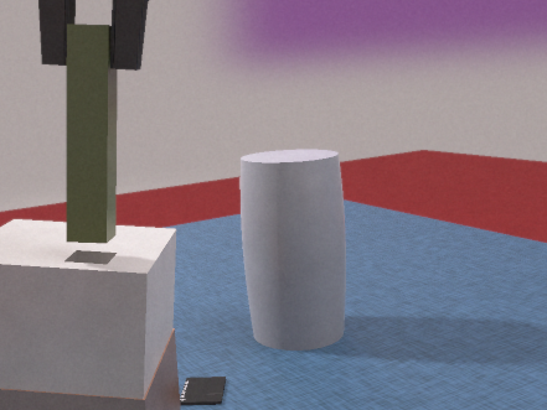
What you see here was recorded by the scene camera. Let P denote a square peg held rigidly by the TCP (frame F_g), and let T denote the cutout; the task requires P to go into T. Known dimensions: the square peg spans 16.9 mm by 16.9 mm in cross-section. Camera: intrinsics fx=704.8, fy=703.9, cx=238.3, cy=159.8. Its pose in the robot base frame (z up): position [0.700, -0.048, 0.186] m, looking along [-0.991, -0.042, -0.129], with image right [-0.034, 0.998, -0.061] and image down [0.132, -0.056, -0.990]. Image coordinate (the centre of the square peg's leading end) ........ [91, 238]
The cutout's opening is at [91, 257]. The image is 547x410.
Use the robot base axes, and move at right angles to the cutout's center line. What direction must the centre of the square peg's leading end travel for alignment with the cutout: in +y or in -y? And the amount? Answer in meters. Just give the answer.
0.0000 m
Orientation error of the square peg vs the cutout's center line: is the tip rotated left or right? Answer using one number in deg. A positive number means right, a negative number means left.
0.7
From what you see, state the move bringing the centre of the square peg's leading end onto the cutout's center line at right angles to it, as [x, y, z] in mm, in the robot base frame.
[-0.1, 0.0, 0.0]
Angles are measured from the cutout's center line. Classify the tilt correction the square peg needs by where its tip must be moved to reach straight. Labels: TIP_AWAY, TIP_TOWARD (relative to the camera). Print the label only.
TIP_AWAY
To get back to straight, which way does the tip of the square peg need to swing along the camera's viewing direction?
Away from the camera
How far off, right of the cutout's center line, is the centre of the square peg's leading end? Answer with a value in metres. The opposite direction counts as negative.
0.0000
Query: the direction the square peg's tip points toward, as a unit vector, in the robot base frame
[0.04, -0.08, -1.00]
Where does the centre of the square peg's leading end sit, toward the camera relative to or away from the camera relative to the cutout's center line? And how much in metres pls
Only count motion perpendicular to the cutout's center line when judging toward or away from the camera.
0.0001 m toward
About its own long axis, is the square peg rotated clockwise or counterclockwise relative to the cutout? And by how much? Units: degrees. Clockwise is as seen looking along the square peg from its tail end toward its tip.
0.8 degrees counterclockwise
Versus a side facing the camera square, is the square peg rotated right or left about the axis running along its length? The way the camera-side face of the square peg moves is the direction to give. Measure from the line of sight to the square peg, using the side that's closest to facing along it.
left
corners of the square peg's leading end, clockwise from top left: [66, 242], [77, 234], [115, 235], [106, 243]
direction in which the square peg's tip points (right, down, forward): [-0.02, 1.00, 0.09]
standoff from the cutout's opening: 0.0081 m
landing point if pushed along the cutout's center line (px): [91, 257]
